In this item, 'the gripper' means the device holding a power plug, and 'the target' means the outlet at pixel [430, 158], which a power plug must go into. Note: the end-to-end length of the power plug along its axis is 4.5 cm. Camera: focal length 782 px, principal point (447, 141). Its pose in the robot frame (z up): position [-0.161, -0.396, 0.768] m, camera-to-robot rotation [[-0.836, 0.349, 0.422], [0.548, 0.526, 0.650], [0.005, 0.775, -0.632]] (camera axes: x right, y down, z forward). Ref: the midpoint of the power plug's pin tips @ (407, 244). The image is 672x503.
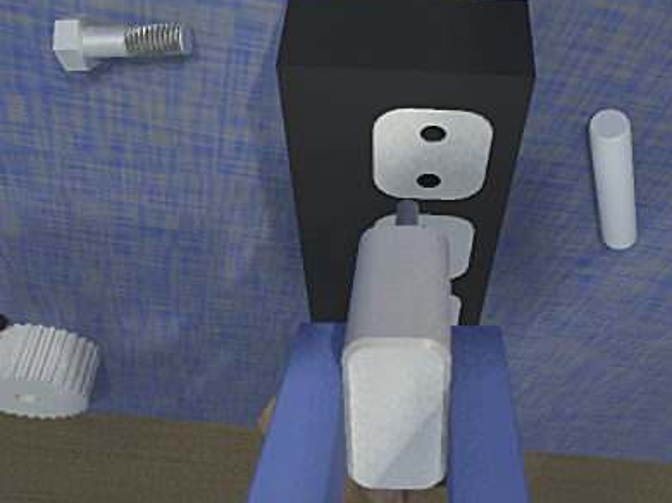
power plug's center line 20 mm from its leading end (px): (403, 311)
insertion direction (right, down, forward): [0.00, -0.78, 0.63]
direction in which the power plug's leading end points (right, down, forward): [0.00, -0.51, 0.86]
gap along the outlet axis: 34.5 mm
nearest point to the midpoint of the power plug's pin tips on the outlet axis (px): (429, 281)
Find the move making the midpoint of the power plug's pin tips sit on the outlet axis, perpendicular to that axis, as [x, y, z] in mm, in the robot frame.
[4.9, 15.2, 0.0]
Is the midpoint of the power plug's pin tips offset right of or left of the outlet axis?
left
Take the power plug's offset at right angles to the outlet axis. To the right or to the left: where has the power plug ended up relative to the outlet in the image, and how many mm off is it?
To the left, 4.8 mm
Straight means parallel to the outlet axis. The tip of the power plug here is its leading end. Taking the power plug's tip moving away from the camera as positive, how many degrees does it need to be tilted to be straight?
-20°
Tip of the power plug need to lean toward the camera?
Yes
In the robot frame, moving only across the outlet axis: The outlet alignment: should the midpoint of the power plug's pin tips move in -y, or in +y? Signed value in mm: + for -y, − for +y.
-15.2
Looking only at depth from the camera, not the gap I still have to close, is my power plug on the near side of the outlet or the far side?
It's on the near side.
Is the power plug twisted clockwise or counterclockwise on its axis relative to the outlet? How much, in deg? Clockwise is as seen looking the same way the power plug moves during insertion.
2 deg counterclockwise
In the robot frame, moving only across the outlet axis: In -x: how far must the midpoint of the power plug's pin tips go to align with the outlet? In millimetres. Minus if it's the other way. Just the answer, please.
-4.9
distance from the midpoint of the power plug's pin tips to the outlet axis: 15.9 mm
